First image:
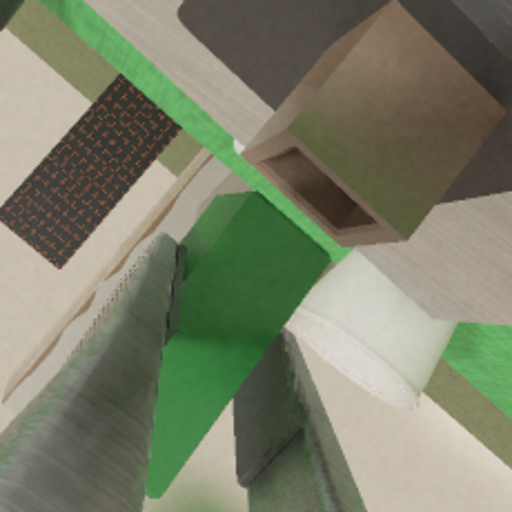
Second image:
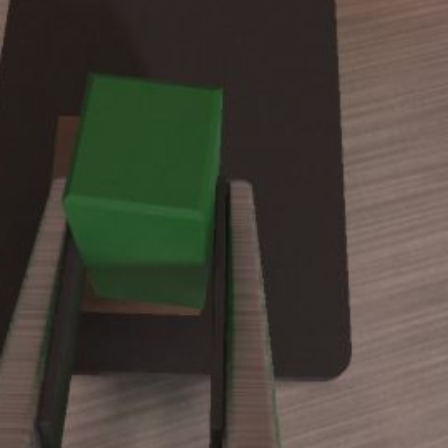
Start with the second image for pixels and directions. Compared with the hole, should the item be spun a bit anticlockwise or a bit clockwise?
anticlockwise
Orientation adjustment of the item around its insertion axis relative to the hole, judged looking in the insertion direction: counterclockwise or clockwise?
counterclockwise
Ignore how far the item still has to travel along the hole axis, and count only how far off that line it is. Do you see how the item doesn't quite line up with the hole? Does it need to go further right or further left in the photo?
It needs to go further left.
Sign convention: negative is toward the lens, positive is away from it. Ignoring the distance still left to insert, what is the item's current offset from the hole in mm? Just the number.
-12.4
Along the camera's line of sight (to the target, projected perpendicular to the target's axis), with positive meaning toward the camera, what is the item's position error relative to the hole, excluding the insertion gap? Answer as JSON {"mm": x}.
{"mm": 12.4}
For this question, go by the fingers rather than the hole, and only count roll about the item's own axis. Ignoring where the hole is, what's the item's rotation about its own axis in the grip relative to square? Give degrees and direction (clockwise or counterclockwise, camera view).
6° clockwise
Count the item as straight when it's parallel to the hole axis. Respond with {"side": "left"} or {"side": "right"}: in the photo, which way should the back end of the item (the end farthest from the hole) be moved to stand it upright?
{"side": "right"}
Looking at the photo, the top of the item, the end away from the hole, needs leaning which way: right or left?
right
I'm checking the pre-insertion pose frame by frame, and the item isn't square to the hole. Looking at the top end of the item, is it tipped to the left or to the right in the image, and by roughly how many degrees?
To the left, about 2°
